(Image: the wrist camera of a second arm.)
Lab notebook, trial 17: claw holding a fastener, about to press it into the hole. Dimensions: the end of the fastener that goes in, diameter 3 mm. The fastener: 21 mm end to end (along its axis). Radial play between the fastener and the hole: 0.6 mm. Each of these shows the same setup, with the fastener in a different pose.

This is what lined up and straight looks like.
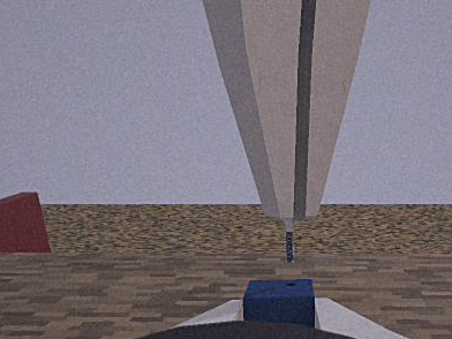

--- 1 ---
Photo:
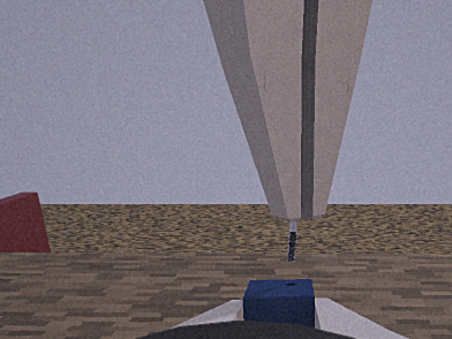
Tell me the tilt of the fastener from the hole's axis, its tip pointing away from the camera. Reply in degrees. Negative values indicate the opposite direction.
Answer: -3
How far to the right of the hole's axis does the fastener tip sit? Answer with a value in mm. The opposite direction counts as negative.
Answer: 0.3
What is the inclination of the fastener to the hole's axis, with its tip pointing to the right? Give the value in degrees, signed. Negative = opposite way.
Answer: -6

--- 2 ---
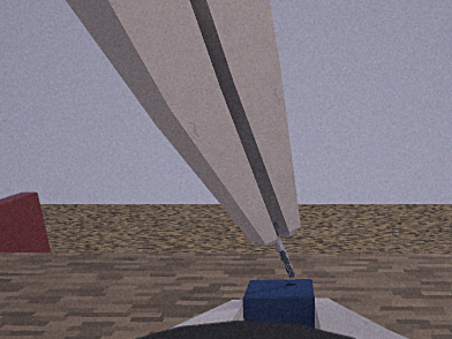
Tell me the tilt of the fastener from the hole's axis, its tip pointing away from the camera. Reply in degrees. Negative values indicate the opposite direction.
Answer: 3
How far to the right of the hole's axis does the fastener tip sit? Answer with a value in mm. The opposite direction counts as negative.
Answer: 0.8
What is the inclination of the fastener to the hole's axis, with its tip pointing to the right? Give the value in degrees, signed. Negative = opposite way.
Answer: 21

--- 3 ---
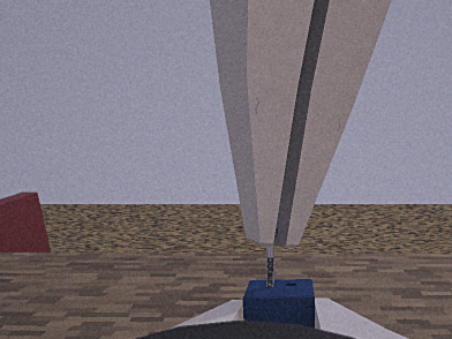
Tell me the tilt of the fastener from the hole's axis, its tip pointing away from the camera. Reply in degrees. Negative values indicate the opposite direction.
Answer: 2
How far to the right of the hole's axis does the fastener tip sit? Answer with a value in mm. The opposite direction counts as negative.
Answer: -7.6
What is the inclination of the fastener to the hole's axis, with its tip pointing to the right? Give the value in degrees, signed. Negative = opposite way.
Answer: -3
